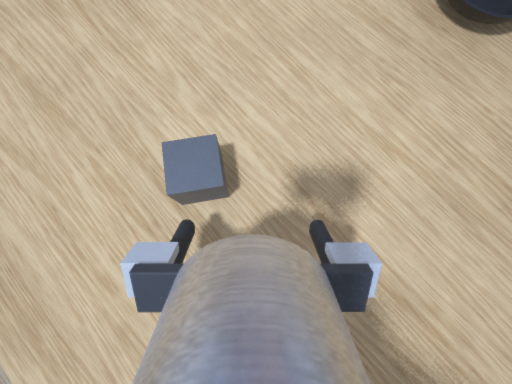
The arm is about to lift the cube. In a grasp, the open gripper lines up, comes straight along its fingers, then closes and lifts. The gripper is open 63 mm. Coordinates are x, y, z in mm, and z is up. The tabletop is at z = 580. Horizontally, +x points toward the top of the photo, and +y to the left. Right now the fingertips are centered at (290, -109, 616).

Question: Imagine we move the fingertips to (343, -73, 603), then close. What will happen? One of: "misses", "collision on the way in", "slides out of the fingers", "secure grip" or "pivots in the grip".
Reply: secure grip
